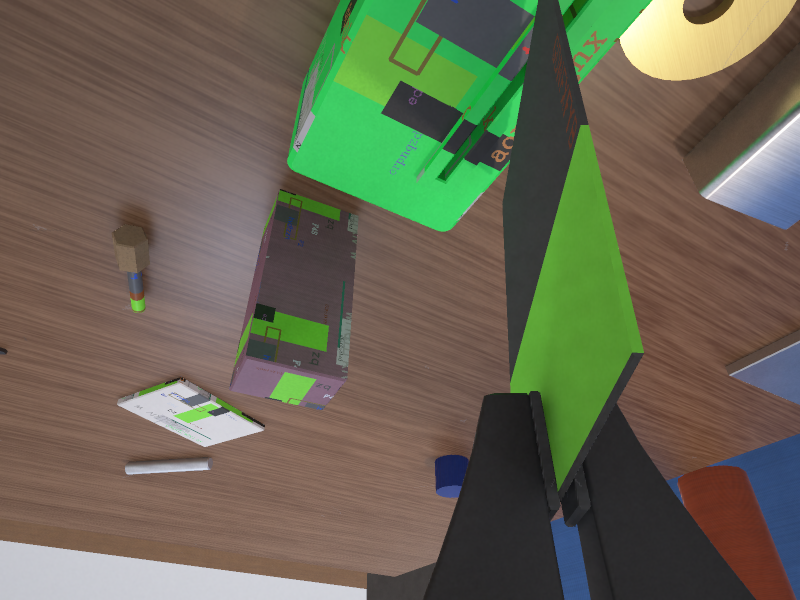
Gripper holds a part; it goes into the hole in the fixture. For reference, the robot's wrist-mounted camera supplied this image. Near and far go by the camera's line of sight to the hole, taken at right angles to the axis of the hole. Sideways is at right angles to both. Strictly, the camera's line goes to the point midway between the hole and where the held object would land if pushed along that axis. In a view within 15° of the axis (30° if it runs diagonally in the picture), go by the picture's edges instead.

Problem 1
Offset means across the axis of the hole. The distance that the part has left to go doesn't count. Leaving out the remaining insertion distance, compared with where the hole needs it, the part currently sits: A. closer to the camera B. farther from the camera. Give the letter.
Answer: B
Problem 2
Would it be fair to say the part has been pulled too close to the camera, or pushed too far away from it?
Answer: pushed
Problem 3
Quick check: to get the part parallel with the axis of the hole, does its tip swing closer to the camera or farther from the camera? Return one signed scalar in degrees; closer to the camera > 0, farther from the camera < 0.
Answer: 5
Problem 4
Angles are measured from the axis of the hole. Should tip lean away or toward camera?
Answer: toward
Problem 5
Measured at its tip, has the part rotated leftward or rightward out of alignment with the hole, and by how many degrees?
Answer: Rightward, 4°
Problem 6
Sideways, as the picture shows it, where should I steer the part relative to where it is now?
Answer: Further left
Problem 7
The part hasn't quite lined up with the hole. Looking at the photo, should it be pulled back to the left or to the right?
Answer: It should be pulled back to the left.
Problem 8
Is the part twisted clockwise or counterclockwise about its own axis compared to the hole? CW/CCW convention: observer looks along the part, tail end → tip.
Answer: counterclockwise
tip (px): (521, 104)
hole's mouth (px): (509, 93)
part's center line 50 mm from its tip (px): (538, 269)
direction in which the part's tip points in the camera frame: [0.09, -0.75, 0.66]
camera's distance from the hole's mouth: 13.2 cm
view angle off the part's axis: 29°
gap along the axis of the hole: 4.1 mm
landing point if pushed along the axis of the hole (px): (519, 93)
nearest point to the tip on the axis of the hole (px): (512, 103)
